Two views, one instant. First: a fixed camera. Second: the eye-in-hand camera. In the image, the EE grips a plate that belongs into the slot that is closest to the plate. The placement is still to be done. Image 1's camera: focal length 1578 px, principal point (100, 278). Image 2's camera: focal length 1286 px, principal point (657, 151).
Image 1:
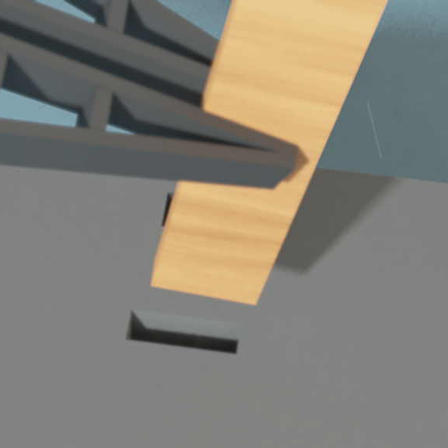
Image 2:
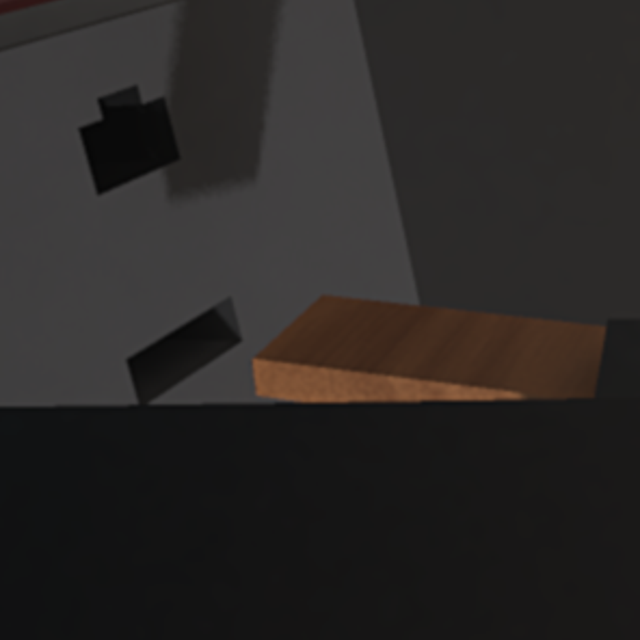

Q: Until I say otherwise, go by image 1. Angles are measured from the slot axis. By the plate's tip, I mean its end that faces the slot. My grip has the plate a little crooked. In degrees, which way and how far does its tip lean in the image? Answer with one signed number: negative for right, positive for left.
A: 7°

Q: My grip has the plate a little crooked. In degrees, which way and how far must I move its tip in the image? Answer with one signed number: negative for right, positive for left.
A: -7°

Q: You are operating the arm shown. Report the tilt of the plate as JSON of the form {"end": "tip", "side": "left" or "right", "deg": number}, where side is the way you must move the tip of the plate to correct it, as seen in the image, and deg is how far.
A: {"end": "tip", "side": "right", "deg": 7}

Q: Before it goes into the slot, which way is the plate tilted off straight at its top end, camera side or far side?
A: Camera side

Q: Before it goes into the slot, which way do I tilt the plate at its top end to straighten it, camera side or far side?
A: Far side

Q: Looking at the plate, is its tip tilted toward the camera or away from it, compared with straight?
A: away

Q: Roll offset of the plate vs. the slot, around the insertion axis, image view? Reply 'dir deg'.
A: ccw 2

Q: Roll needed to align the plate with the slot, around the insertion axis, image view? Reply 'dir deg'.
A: cw 2

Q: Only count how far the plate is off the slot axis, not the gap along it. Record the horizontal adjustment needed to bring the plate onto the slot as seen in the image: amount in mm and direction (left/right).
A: 3 mm left

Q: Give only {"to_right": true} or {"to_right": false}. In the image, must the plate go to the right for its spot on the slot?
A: {"to_right": false}

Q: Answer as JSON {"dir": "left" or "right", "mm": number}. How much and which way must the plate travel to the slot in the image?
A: {"dir": "left", "mm": 3}
